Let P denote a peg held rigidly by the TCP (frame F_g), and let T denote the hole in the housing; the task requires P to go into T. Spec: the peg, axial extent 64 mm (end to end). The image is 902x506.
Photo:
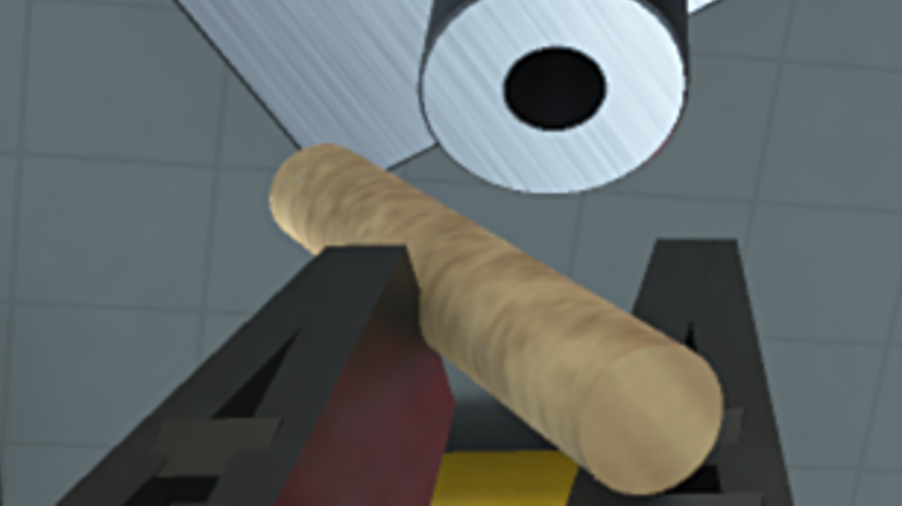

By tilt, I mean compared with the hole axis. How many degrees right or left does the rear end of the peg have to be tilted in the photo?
17° left.
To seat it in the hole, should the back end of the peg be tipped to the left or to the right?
left
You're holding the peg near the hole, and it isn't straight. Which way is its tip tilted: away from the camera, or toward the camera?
away
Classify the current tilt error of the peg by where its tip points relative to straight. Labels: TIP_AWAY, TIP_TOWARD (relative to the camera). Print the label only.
TIP_AWAY
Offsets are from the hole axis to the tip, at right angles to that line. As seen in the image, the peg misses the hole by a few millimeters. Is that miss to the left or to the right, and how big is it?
To the left, 14.6 mm
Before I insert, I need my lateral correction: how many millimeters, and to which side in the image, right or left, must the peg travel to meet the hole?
14.6 mm, right
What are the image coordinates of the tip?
[321, 192]
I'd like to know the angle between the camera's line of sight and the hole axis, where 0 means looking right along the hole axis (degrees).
32 deg
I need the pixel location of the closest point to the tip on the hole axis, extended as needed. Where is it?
[548, 167]
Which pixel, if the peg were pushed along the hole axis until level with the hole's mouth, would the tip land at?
[341, 111]
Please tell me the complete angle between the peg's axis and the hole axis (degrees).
31 deg
